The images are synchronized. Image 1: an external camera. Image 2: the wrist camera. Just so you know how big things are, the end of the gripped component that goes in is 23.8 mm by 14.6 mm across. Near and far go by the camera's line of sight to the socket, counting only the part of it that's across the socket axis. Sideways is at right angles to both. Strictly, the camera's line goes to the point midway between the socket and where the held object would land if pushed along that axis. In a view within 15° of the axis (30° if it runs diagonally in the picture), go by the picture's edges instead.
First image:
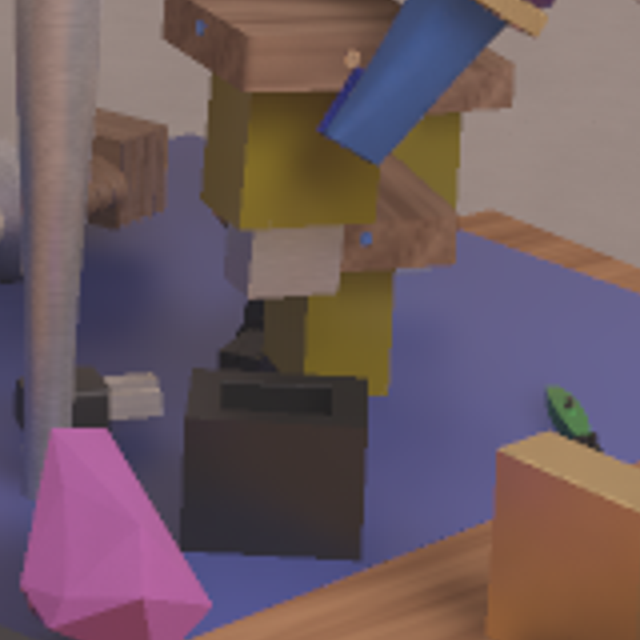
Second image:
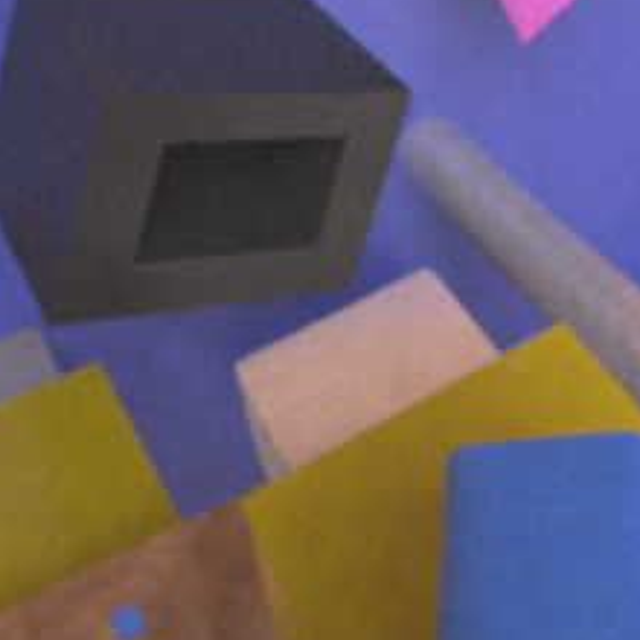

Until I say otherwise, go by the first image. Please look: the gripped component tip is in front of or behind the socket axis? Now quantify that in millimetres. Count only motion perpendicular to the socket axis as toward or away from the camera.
3.2 mm behind
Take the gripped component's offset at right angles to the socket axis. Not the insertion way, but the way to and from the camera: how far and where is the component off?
3.2 mm too far from the camera
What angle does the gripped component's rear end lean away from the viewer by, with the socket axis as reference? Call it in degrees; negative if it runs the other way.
1
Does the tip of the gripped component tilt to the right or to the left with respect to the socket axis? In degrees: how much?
3° left
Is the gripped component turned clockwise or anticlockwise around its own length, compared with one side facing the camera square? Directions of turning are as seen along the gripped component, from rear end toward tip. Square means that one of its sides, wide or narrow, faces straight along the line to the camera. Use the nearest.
anticlockwise
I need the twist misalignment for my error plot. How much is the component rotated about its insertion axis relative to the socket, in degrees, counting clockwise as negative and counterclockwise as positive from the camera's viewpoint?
26°
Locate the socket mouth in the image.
x=275, y=397
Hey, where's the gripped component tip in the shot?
x=280, y=286
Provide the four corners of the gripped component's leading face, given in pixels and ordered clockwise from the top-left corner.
x=225, y=279, x=310, y=274, x=335, y=293, x=249, y=299
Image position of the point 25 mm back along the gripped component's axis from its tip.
x=289, y=186
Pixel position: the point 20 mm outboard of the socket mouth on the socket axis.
x=278, y=319
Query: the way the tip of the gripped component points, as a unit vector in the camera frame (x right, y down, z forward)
[-0.09, 0.98, 0.18]
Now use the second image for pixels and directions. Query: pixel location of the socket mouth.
x=246, y=200
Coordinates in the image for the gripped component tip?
x=341, y=357
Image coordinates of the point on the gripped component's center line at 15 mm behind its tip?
x=405, y=454
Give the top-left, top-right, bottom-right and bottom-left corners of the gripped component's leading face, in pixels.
x=237, y=362, x=422, y=268, x=434, y=352, x=259, y=447
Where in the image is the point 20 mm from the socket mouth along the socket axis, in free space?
x=319, y=295
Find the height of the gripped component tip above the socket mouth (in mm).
27.0
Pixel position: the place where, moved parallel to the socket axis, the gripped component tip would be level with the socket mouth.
x=240, y=222
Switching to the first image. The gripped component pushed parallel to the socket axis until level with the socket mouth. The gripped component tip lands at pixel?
x=275, y=392
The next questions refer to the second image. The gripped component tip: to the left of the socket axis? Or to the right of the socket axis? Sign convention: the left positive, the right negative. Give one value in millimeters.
2.2
